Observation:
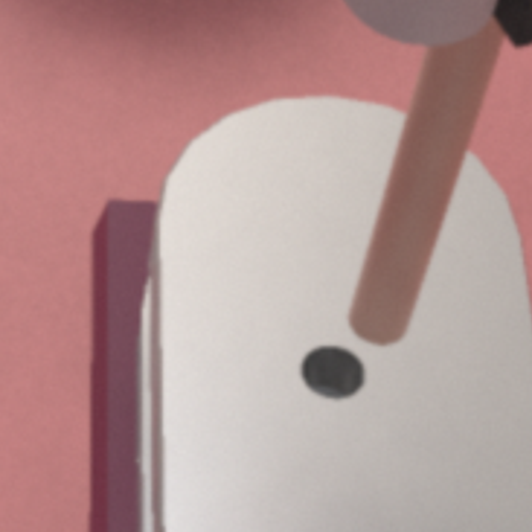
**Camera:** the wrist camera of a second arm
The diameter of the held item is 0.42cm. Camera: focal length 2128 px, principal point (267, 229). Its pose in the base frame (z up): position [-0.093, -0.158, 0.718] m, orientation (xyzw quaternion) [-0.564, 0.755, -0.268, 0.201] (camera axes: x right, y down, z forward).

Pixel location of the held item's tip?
(377, 321)
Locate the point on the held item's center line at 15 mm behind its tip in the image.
(421, 182)
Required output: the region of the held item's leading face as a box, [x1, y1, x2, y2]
[347, 296, 408, 347]
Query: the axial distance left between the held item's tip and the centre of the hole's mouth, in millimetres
10
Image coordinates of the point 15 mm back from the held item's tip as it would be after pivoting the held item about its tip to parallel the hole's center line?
(418, 177)
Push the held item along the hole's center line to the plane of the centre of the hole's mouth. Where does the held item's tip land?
(353, 409)
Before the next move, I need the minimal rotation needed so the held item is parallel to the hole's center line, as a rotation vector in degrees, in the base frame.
[0, 2, 0]
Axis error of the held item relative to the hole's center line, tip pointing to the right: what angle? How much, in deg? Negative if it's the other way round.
-1
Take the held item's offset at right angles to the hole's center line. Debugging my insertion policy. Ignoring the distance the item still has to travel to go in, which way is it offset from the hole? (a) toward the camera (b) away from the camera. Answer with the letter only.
a
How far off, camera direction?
3 mm too close to the camera.
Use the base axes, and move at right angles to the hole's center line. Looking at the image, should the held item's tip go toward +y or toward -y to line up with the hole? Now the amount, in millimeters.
0 mm
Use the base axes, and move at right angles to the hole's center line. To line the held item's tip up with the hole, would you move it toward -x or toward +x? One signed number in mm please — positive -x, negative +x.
-3
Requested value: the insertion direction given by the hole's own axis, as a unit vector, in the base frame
[0.03, 0.12, -0.99]
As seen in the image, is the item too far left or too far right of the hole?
Too far right
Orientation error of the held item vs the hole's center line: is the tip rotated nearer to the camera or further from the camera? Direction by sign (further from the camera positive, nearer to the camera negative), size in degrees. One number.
1
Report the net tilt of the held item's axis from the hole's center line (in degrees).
2
